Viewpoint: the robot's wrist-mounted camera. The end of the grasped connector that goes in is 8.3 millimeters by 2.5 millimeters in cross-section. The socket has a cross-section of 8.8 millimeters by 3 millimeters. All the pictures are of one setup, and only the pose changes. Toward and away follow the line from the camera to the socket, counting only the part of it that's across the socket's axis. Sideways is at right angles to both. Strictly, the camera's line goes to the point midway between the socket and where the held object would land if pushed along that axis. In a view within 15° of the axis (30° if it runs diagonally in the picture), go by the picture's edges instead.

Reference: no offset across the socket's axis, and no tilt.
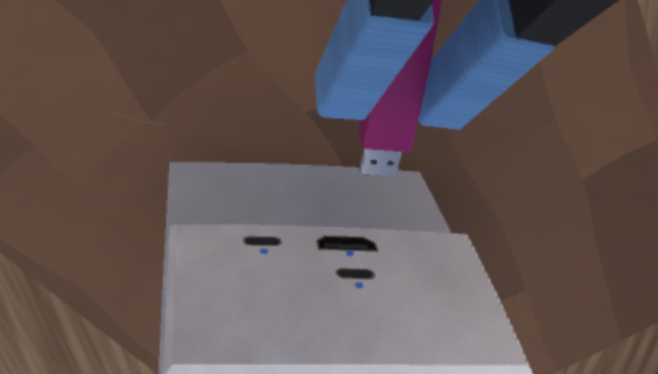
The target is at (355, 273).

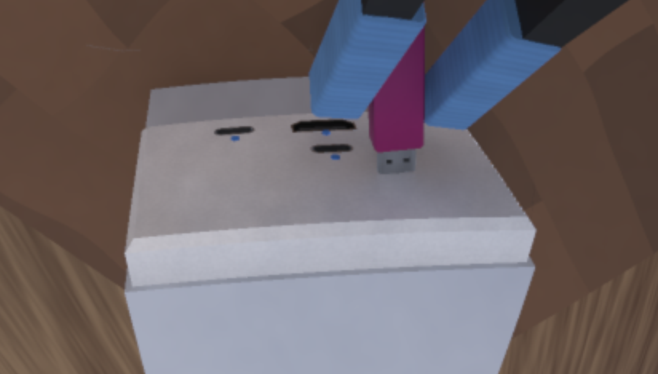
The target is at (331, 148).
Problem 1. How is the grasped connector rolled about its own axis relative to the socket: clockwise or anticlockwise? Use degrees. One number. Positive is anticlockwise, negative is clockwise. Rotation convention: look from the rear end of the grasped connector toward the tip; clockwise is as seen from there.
-1
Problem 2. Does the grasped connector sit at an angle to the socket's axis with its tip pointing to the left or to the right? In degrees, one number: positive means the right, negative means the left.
+5
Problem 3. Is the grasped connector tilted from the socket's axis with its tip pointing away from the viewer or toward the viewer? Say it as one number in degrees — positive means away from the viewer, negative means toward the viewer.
+5
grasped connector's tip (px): (396, 170)
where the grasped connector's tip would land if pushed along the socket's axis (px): (396, 172)

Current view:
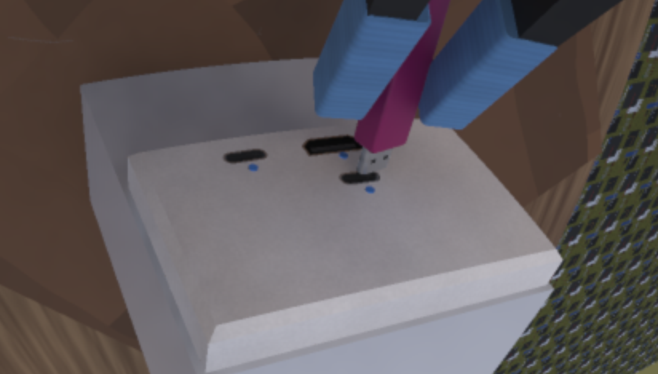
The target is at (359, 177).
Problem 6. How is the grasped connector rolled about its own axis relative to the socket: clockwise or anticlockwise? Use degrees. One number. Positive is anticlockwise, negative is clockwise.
+13
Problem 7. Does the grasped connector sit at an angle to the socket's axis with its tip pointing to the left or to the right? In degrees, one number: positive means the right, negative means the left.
0
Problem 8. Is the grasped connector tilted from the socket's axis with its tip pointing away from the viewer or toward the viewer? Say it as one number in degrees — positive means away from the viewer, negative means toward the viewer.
-1
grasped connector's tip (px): (371, 168)
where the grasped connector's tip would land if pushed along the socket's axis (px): (370, 173)

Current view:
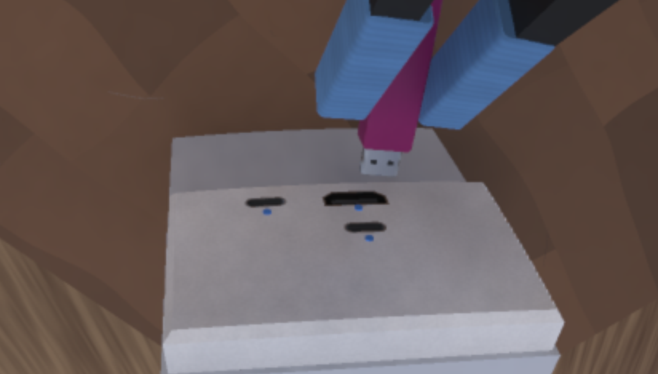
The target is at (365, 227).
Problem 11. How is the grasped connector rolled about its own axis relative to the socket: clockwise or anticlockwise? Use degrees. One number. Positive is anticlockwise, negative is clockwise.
0
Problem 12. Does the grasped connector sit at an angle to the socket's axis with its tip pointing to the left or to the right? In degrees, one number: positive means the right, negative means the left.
-5
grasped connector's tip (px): (377, 173)
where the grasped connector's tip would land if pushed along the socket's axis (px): (372, 227)
